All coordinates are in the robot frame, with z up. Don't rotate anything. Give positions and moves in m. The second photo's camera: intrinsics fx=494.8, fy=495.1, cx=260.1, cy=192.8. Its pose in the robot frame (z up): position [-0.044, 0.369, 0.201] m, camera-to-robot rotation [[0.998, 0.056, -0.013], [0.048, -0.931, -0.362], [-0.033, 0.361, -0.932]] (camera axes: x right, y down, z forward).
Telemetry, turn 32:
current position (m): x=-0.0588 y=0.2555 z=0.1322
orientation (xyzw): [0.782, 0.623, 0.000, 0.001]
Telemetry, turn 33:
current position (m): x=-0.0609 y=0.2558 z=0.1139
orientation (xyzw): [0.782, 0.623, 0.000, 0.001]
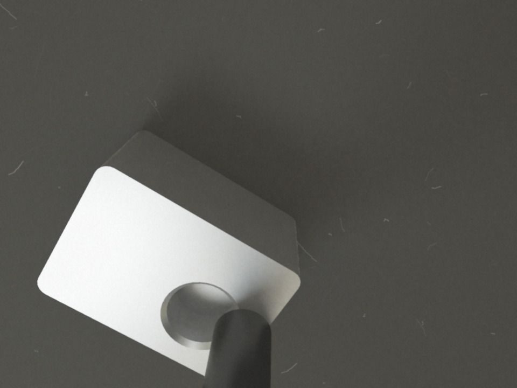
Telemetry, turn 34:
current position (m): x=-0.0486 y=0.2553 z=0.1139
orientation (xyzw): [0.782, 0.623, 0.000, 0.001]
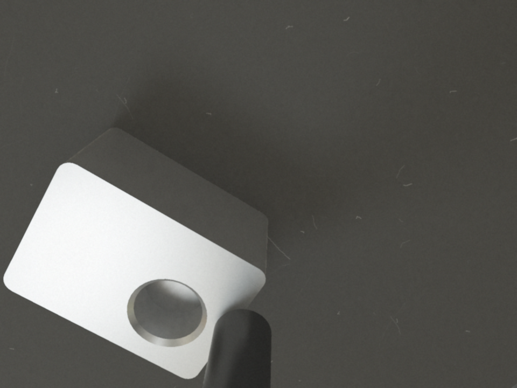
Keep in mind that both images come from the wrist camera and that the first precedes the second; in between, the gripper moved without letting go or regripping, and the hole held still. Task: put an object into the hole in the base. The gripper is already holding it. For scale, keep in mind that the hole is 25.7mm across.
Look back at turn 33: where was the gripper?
x=-0.0609 y=0.2558 z=0.1139

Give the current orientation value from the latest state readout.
[0.782, 0.623, 0.000, 0.001]

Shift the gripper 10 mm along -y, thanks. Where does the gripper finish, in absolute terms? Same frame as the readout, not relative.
x=-0.0486 y=0.2453 z=0.1139
